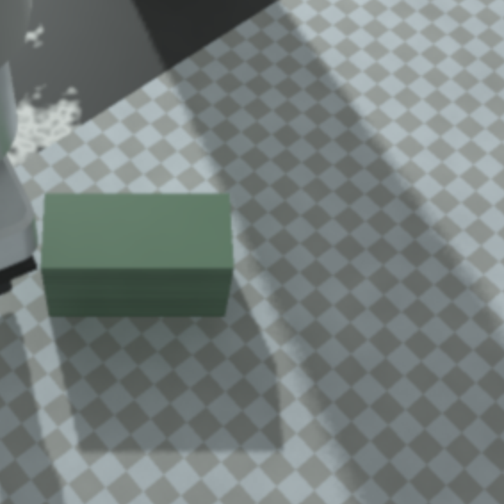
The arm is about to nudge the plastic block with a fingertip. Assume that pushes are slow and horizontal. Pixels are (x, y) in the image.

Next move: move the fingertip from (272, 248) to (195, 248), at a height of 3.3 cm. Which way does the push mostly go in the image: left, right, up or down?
left

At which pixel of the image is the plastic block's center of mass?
(137, 256)

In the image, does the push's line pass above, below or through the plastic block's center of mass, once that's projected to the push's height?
Through it

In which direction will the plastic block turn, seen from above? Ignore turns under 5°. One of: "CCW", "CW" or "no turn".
no turn
